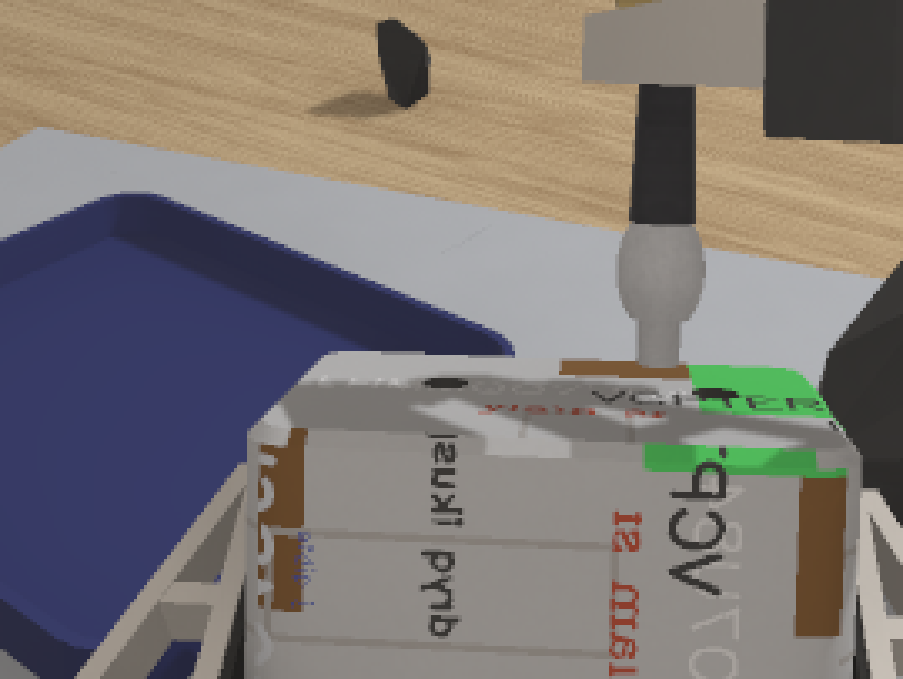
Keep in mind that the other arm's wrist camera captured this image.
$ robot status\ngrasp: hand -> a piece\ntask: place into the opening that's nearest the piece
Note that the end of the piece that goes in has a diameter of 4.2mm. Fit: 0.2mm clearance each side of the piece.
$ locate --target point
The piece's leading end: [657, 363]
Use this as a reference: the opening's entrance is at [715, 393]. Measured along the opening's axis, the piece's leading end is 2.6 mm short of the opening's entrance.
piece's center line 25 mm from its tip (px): [665, 110]
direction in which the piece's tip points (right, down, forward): [-0.03, 1.00, 0.06]
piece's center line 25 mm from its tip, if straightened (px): [665, 110]
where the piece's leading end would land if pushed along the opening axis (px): [656, 389]

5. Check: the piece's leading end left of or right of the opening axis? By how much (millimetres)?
left, 6 mm
